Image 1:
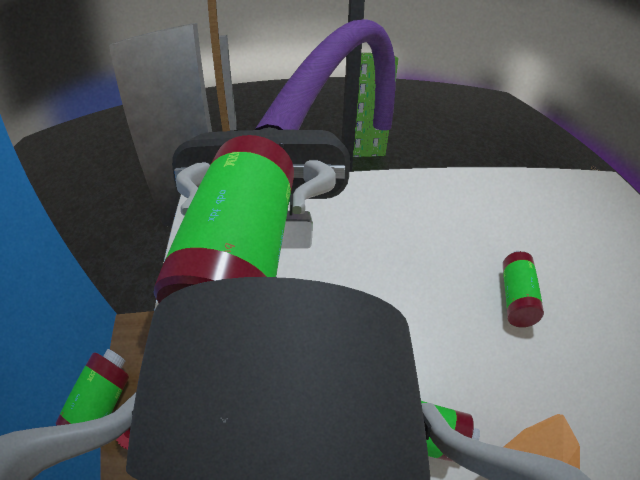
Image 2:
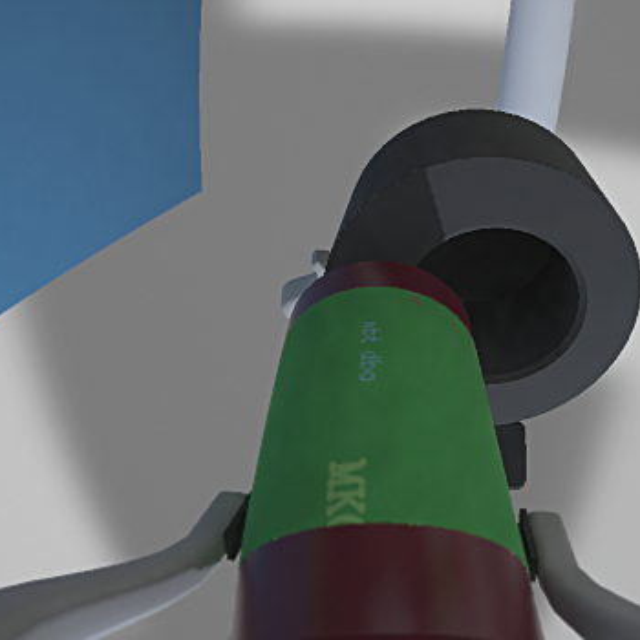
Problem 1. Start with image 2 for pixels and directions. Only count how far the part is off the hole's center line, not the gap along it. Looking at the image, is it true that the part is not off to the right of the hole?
Yes
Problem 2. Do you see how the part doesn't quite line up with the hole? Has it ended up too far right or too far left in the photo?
It's ended up too far left.
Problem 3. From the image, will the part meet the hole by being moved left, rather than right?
No
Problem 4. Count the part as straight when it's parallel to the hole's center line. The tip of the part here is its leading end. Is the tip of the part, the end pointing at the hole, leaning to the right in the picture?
No
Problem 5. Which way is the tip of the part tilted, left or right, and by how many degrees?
Left, 4 degrees
